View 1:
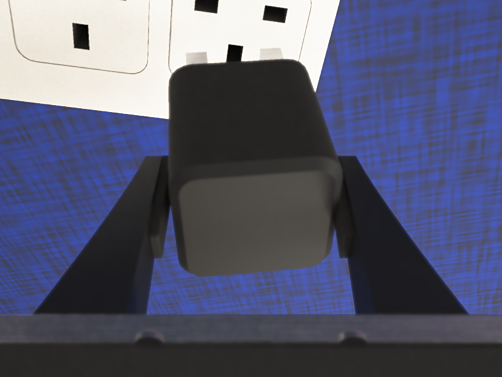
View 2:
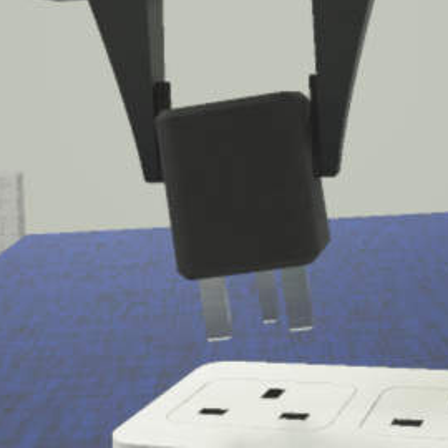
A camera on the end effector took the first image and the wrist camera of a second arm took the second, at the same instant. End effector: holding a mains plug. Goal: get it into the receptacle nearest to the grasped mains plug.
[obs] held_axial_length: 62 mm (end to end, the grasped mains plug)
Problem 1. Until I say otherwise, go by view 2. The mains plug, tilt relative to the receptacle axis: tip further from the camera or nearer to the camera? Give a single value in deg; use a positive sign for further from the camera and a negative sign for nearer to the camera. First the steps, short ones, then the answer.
If it were straight, the mains plug would be seen about 77° from end-on
It's seen about 79° from end-on
Its back end leans 79 - 77 = 2° further from the camera, so its tip points nearer to the camera
Answer: -2

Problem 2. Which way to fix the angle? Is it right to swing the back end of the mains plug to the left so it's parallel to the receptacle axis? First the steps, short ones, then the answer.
Tip at [267, 325]
50 mm back along its center line: [239, 142]
If it were straight, that would be at [258, 140]
The difference has a component of 19.2 px to the left
At about 3.66 px/mm, that's 19.2 / 3.66 = 5.2 mm
Its back end leans asin(5.2 / 50) = 6° that way, so its tip points to the right
Answer: no

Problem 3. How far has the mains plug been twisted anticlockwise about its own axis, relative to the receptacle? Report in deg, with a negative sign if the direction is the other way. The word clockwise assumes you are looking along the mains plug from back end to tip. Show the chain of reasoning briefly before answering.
Across its tip, its midline runs from [217, 331] to [318, 319]
Matched to the receptacle, that would run from [219, 329] to [317, 320]
So it's rolled about 8° anticlockwise
Answer: 8

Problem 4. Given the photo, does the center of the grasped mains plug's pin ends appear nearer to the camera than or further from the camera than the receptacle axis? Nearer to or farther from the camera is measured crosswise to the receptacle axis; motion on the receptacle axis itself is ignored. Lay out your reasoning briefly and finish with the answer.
View 2: tip at [267, 325], receptacle at [264, 402]
View 1: tip at [233, 82], receptacle at [237, 36]
Let g be the gap along the axis, d the offset away from view 2's camera, and s the offset to the right in view 2
s ≈ 1.8 mm
In view 2 it looks 19.6 mm out along the axis: 0.96 g + 0.3 d = 19.6
In view 1 it looks 13.7 mm out along the axis: 0.45 g + 0.87 d + 0.21 s = 13.7
Solving: g = 18.6 mm, d = 5.7 mm
Answer: further

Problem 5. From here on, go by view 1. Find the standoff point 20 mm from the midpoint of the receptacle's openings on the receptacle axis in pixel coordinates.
[235, 67]

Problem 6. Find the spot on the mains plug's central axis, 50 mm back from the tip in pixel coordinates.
[251, 193]

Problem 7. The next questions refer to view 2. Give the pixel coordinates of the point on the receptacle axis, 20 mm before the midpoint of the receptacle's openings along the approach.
[261, 326]

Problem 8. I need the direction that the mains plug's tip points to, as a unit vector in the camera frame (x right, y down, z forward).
[0.15, 0.99, -0.07]

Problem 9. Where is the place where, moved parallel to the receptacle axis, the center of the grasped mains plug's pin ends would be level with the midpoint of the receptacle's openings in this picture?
[270, 395]

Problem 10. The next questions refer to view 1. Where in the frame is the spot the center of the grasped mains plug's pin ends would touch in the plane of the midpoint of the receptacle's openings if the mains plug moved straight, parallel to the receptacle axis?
[235, 52]
